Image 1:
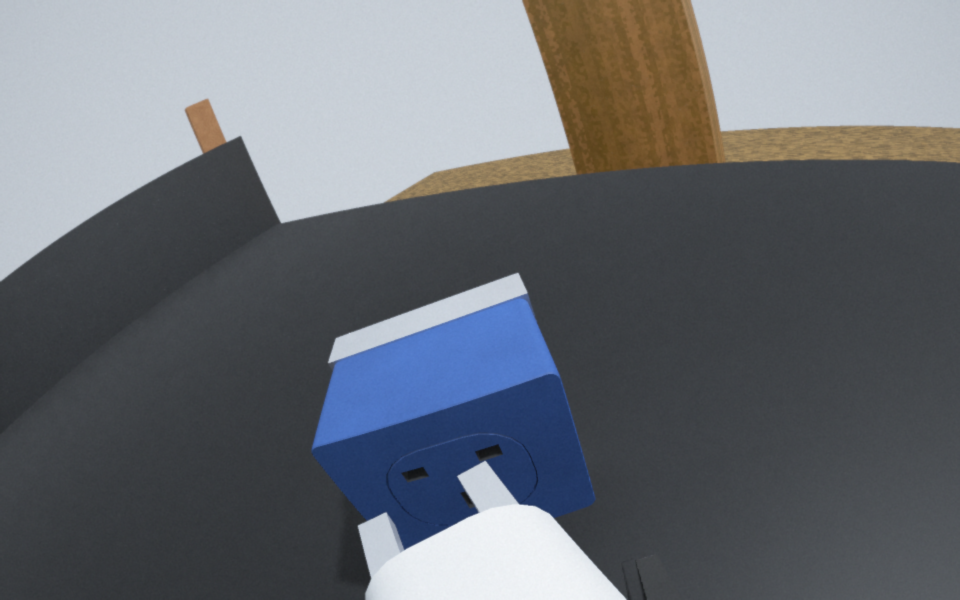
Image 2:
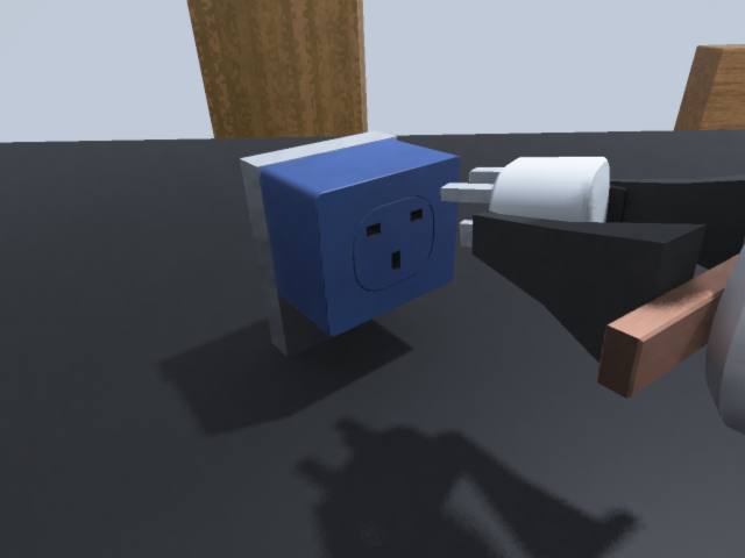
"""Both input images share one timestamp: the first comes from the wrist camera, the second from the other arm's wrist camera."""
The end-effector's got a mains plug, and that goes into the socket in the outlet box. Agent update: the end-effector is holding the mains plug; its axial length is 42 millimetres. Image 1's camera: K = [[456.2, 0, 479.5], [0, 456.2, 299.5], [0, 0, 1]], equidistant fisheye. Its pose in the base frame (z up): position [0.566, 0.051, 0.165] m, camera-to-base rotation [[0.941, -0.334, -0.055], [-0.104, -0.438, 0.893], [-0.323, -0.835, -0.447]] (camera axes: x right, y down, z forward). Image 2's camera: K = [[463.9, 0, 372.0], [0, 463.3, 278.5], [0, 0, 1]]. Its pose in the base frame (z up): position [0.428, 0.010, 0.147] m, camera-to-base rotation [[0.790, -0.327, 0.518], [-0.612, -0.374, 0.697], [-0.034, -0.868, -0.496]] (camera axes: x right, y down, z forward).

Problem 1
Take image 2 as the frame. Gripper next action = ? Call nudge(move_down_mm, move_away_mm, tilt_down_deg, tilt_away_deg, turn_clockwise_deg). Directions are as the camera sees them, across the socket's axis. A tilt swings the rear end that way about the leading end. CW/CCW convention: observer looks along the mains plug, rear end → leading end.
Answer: nudge(20.1, 11.0, 16, -13, -1)
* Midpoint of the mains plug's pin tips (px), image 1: (443, 529)
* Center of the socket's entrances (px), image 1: (463, 484)
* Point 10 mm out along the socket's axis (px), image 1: (466, 511)
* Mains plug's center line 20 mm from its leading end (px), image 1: (478, 595)
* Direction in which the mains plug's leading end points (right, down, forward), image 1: [-0.36, -0.20, 0.91]
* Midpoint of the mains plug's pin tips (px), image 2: (459, 211)
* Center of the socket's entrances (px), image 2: (395, 244)
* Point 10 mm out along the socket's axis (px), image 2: (412, 252)
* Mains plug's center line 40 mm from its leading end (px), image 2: (590, 219)
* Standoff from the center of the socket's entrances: 31 mm
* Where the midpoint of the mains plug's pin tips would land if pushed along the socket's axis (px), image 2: (398, 188)
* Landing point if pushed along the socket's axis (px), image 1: (438, 430)
